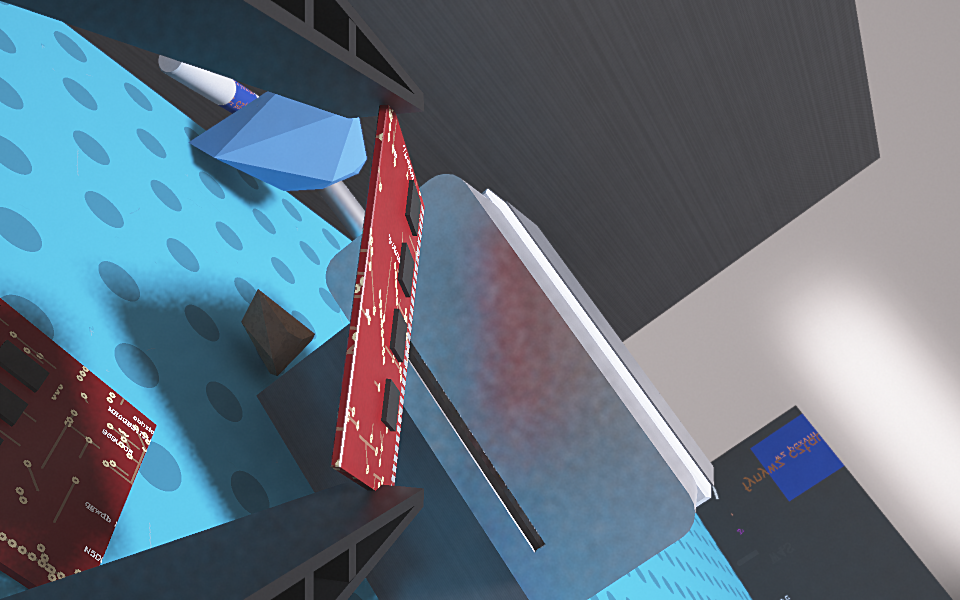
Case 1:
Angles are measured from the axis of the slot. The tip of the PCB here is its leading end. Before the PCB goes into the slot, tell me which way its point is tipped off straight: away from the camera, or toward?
Away
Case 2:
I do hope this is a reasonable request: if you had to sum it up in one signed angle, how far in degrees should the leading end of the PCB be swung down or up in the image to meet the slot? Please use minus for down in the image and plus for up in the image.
+14.8°
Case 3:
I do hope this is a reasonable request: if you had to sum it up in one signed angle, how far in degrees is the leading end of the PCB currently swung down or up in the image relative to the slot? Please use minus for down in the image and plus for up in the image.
-14.8°
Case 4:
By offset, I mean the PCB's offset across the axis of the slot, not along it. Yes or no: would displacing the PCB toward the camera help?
Yes
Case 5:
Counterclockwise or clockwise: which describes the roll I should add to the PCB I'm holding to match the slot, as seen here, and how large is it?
Counterclockwise, 36.8°.
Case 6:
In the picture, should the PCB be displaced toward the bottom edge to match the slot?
Yes
